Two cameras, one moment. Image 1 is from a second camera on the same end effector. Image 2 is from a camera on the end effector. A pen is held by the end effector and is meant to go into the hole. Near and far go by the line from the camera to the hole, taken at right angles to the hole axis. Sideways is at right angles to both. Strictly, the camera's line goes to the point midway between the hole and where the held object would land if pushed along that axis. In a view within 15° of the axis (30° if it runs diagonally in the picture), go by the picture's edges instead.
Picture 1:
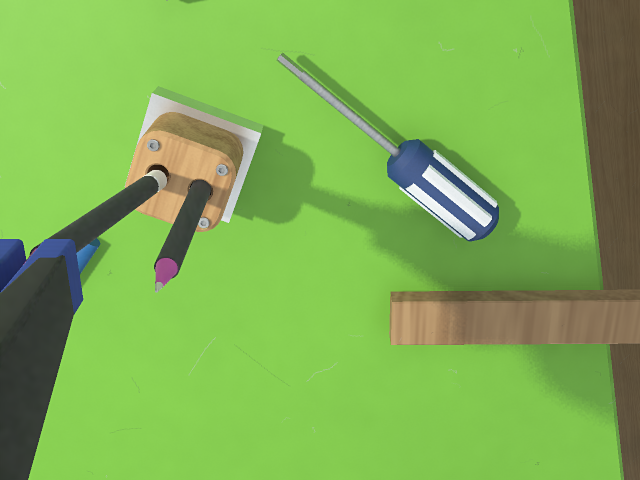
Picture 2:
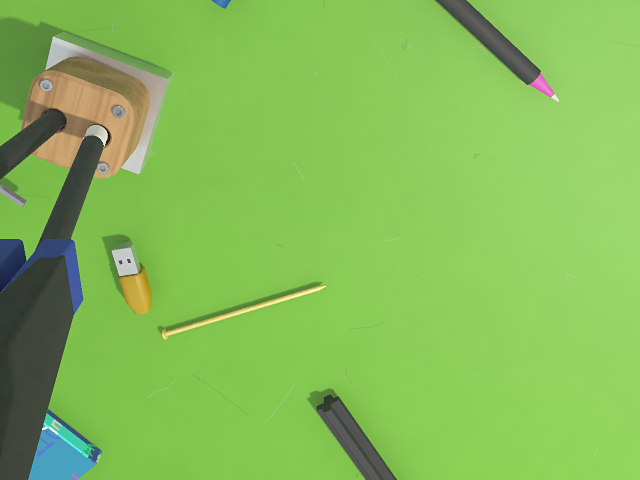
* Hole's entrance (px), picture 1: [157, 175]
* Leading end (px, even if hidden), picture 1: [158, 179]
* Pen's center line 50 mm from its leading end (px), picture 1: [100, 219]
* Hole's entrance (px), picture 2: [98, 136]
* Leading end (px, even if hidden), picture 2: [97, 133]
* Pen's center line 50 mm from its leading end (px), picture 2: [69, 203]
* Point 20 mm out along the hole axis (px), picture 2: [80, 154]
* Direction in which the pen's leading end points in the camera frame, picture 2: [-0.09, -0.51, 0.85]
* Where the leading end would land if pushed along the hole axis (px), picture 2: [97, 133]
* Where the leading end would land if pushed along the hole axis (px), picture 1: [158, 178]

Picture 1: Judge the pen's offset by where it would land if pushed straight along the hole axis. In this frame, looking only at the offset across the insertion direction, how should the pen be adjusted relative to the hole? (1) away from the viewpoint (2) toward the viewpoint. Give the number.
2

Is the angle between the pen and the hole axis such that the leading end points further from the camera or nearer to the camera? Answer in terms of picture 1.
Further

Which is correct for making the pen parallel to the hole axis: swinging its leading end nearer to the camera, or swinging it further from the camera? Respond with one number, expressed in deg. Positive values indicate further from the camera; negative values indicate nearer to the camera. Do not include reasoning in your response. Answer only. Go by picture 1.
-2

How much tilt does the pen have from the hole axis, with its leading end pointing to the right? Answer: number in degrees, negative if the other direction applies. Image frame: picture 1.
9

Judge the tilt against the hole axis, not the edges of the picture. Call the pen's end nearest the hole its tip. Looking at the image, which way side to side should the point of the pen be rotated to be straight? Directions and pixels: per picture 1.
Left

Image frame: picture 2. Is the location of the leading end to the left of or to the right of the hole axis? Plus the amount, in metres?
Left, 0.0001 m
